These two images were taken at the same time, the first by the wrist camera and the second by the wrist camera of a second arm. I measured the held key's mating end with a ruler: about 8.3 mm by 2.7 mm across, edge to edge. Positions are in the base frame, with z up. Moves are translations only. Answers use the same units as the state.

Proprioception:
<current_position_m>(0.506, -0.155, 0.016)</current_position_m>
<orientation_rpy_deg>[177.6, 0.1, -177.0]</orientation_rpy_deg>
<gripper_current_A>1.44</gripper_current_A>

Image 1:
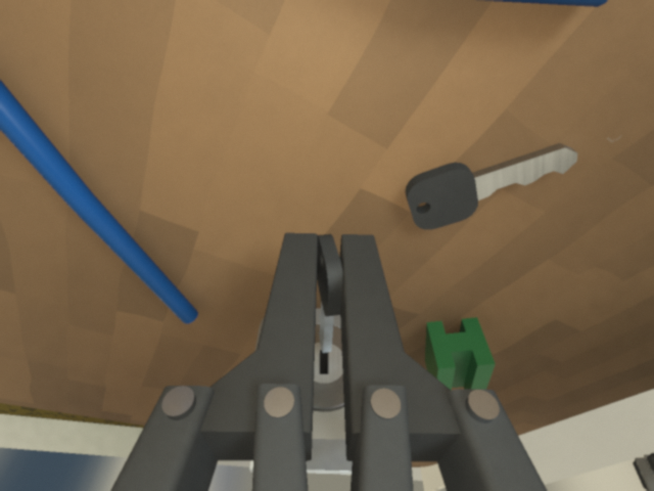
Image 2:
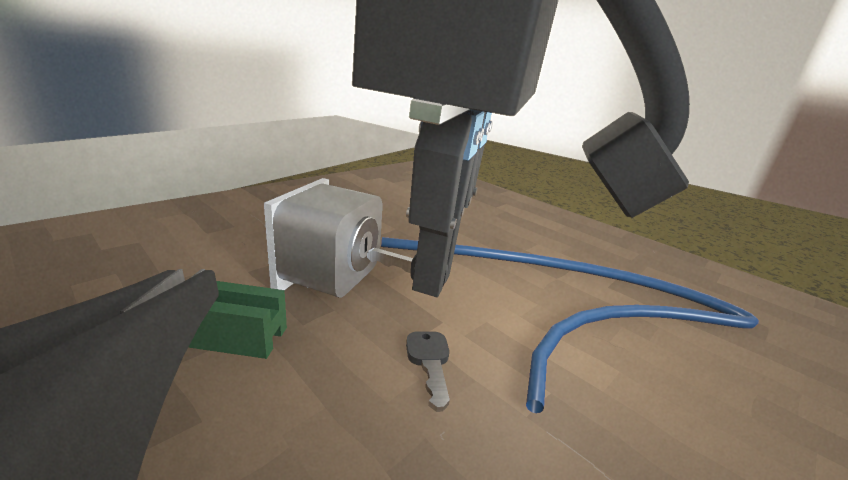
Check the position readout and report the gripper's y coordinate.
-0.155

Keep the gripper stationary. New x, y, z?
(0.506, -0.155, 0.016)
